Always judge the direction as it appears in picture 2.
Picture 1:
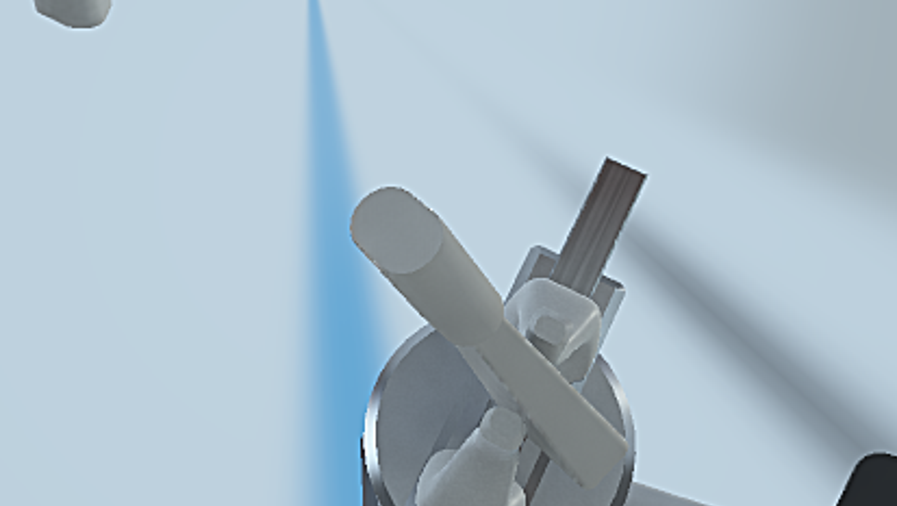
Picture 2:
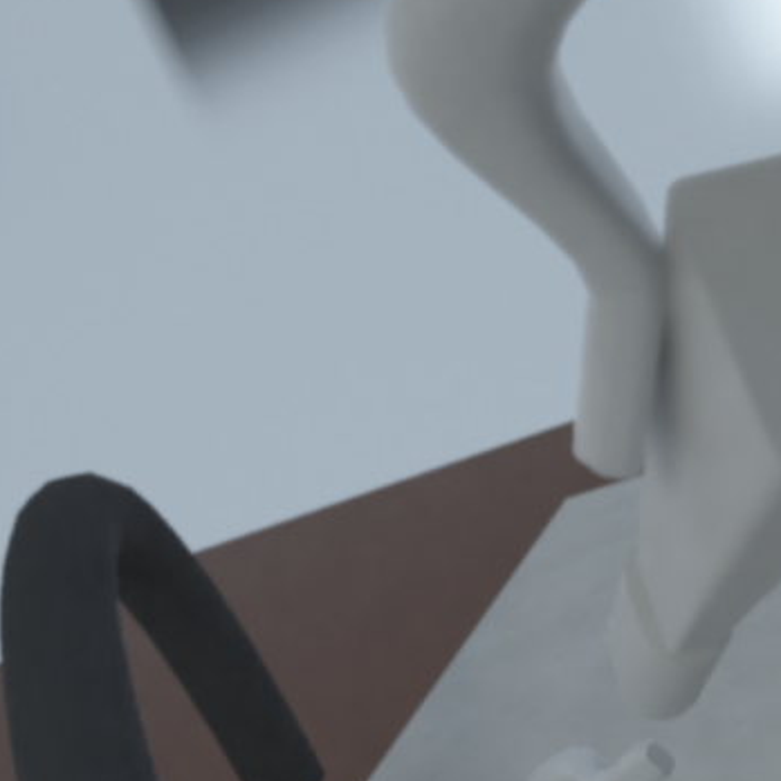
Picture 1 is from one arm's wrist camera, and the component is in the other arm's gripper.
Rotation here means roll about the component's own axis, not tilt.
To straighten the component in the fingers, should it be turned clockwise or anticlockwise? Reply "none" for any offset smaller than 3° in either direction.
clockwise
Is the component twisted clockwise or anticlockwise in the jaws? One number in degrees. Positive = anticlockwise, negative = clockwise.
19.5
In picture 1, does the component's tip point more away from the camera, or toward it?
toward
